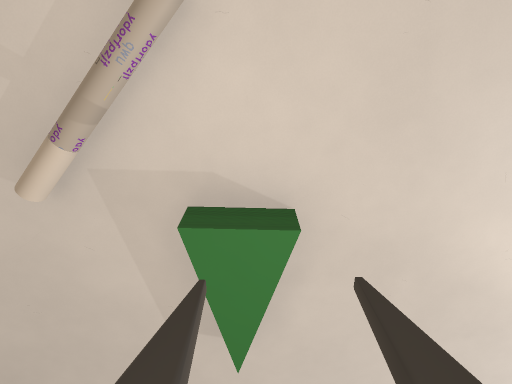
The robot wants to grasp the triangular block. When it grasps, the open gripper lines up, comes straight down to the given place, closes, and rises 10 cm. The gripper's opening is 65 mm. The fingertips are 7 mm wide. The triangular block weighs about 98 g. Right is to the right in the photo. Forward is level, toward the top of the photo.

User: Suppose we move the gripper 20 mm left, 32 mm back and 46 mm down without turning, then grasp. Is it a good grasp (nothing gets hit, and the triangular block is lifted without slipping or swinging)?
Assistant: Yes.

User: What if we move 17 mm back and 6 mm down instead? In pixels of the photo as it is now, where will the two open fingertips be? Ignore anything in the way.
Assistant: (210, 303) and (345, 300)

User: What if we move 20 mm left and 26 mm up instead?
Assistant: (138, 336) and (322, 332)

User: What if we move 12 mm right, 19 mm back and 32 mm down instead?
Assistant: (238, 273) and (353, 271)
